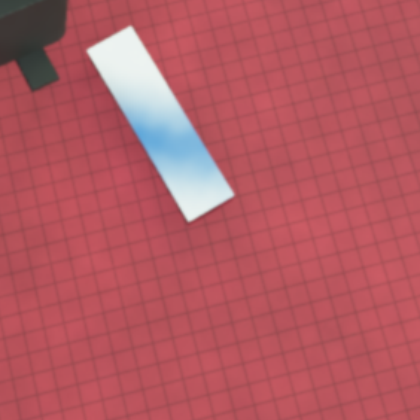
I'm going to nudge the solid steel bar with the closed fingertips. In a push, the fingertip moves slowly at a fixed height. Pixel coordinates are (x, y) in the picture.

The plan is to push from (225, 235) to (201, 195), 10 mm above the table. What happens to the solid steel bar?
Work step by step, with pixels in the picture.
In the picture, it goes mostly up.
The center of mass is at (159, 125).
The push's line passes through the center of mass.
Pushing up, through the center of mass, slides it with almost no turn.
Answer: It slides along with almost no turn.
